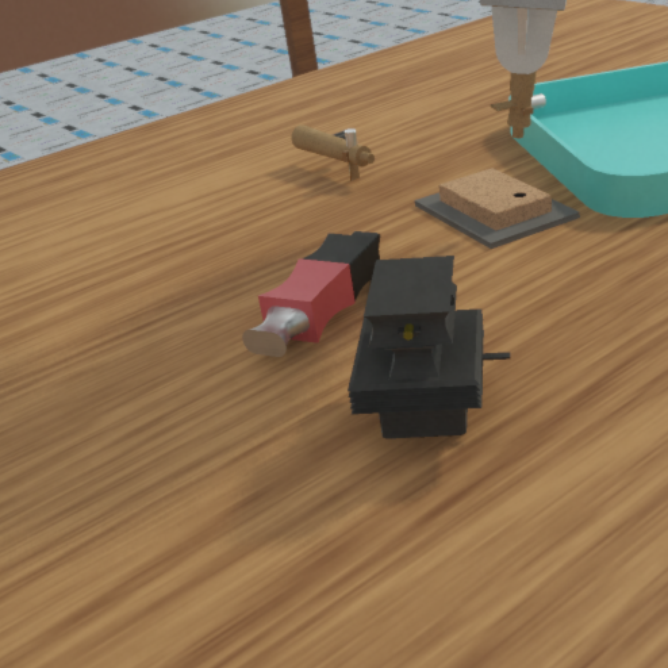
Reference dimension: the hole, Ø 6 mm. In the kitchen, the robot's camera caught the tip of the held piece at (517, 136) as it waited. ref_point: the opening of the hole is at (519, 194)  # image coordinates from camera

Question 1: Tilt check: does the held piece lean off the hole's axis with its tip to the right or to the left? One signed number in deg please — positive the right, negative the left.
-7
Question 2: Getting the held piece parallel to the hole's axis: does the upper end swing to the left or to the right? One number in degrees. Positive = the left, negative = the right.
7
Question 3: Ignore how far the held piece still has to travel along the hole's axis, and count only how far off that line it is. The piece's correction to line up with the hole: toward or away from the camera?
Toward
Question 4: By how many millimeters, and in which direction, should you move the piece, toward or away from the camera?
3.3 mm toward the camera
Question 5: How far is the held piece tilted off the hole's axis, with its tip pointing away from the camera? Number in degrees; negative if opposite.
5
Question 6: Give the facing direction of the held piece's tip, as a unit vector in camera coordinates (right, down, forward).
[-0.06, 0.77, 0.63]
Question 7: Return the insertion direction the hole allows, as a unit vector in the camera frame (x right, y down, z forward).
[0.07, 0.82, 0.56]
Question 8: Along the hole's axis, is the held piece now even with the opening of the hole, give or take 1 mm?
No
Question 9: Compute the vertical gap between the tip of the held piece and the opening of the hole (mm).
27.0
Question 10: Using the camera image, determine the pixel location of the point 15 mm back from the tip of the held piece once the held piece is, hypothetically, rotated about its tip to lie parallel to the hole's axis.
(516, 103)
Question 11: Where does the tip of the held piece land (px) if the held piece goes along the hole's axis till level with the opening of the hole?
(520, 192)
